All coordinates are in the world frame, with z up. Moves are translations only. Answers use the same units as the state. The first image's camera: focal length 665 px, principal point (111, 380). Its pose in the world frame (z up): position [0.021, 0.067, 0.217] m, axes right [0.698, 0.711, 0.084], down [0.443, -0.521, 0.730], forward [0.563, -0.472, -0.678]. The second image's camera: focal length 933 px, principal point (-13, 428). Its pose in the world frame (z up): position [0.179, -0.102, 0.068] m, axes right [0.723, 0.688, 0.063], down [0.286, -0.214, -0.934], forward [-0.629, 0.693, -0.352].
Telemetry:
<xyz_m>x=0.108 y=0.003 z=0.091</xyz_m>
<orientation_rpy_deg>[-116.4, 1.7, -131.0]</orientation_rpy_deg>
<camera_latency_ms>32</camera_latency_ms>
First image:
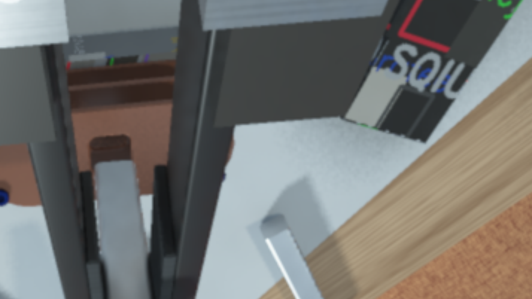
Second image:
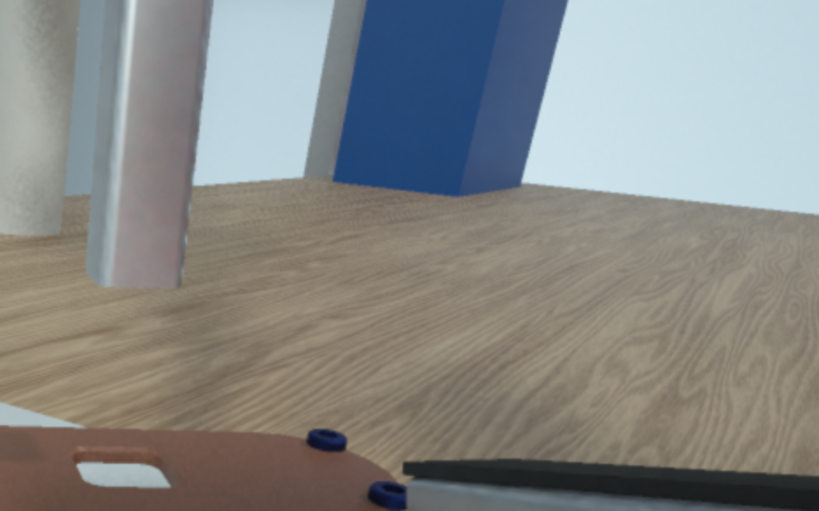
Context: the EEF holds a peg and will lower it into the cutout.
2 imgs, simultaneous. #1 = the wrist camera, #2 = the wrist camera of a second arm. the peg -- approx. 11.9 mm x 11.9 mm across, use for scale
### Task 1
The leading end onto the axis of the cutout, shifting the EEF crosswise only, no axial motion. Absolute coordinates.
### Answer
x=0.113 y=-0.001 z=0.091
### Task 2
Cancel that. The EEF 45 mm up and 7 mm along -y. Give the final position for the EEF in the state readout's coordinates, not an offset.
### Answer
x=0.108 y=-0.004 z=0.136
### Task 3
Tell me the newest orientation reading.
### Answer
[-116.4, 1.7, -131.0]
